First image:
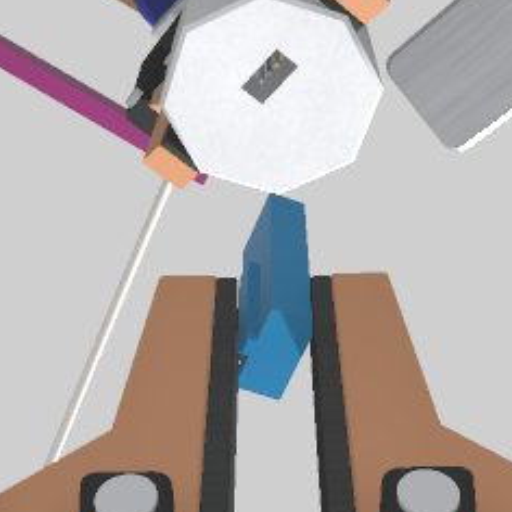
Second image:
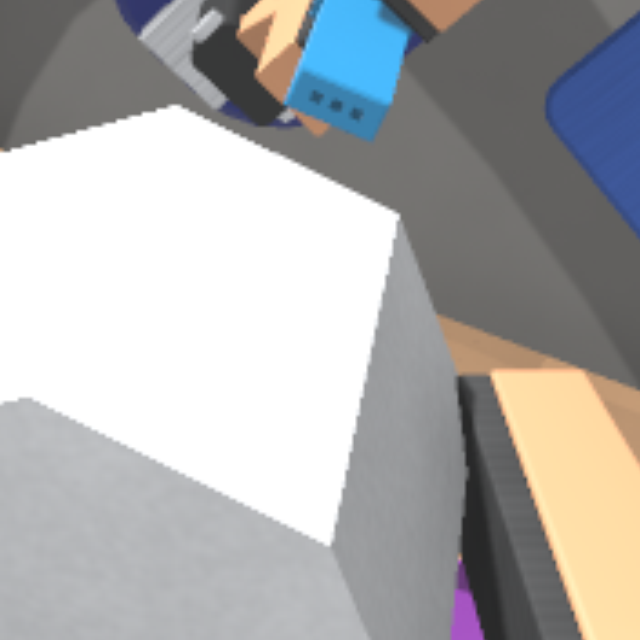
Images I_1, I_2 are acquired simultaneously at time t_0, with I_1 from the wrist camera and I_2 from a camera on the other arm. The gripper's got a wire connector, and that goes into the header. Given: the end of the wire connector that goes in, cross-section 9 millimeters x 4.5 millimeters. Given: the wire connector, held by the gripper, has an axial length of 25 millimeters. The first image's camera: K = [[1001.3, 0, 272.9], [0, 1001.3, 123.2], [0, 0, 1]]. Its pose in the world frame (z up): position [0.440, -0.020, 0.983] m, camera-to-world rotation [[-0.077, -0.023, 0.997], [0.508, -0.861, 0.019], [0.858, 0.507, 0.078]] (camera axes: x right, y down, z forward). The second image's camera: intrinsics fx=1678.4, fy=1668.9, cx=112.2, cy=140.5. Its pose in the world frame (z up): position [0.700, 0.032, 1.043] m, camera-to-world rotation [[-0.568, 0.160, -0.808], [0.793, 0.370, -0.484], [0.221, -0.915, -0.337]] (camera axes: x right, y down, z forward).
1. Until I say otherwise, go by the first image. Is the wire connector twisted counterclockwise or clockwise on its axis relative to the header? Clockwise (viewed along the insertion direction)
counterclockwise
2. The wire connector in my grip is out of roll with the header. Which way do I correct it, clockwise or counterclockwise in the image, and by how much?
Clockwise, by 19.2°.
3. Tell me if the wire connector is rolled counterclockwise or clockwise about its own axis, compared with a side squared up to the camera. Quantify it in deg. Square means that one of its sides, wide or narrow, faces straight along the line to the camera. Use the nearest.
clockwise, 22.5 deg
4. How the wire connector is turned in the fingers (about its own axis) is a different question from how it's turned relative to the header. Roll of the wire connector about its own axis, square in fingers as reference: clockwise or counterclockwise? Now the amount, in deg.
clockwise, 22.4 deg
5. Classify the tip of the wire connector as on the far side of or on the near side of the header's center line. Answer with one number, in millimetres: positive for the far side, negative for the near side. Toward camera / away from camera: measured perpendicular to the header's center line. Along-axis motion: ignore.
-2
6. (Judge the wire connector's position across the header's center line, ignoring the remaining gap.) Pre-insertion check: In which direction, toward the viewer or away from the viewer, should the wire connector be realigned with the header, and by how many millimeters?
Away from the viewer, 2 mm
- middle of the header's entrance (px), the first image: [269, 77]
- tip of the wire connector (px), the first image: [273, 226]
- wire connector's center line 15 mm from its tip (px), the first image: [274, 298]
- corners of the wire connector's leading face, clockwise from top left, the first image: [270, 190], [304, 202], [277, 260], [243, 249]
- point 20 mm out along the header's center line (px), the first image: [270, 128]
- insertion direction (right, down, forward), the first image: [-0.01, -0.43, 0.90]
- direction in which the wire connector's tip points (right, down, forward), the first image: [-0.01, -0.43, 0.90]
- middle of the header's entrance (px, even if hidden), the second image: [216, 406]
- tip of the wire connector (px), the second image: [336, 105]
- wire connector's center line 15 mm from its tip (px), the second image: [355, 44]
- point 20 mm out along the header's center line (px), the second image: [266, 258]
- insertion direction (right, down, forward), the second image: [-0.24, 0.43, -0.87]
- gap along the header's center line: 51 mm
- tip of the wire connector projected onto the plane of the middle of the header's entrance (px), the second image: [238, 421]
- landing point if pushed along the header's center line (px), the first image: [270, 67]
